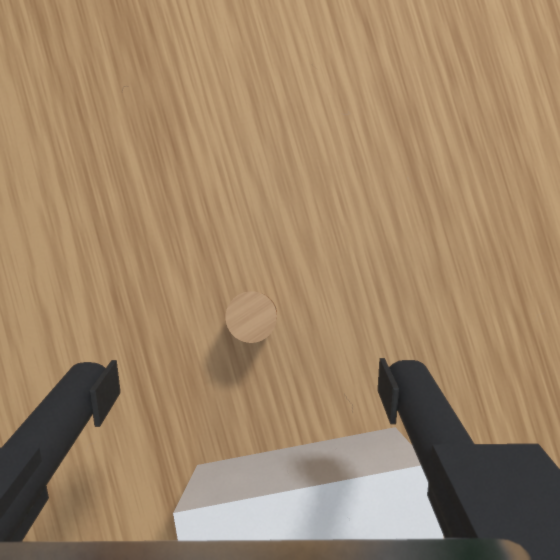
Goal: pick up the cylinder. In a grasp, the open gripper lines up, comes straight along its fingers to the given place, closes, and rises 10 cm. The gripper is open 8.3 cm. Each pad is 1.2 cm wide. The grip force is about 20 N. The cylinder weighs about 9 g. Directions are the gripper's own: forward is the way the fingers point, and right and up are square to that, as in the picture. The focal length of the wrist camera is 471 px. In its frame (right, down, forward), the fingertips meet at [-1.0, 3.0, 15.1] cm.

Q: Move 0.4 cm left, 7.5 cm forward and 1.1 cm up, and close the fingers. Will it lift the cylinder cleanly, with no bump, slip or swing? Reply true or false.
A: false
